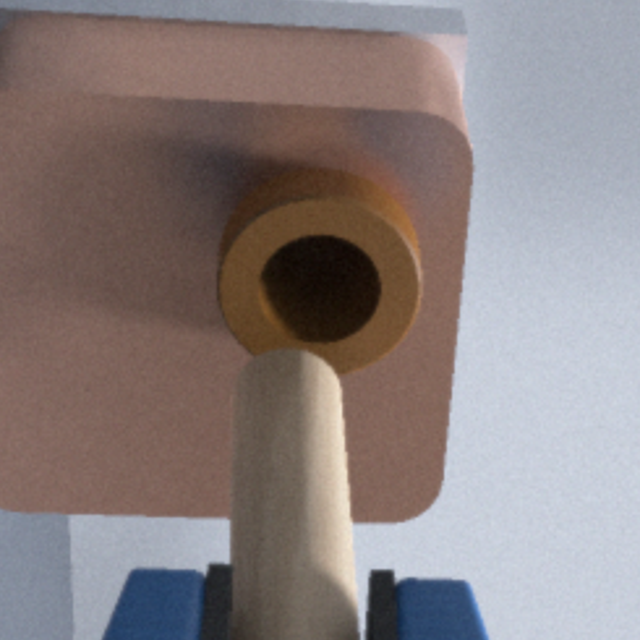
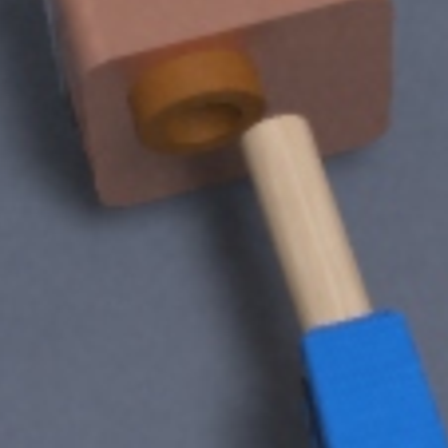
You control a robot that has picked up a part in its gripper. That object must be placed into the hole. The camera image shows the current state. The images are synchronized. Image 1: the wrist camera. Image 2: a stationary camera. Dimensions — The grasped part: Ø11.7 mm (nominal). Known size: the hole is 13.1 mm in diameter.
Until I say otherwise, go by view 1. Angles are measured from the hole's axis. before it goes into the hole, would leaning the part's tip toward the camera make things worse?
yes
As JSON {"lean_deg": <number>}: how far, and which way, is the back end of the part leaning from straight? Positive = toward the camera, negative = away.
{"lean_deg": -2}
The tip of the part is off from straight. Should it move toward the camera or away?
away
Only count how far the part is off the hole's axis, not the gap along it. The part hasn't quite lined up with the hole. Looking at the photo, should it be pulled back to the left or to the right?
It should be pulled back to the right.
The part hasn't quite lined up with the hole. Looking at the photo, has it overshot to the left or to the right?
It has overshot to the left.
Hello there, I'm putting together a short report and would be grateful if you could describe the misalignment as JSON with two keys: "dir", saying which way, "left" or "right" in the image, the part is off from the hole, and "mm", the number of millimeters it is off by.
{"dir": "left", "mm": 4}
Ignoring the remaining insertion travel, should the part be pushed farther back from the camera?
No.
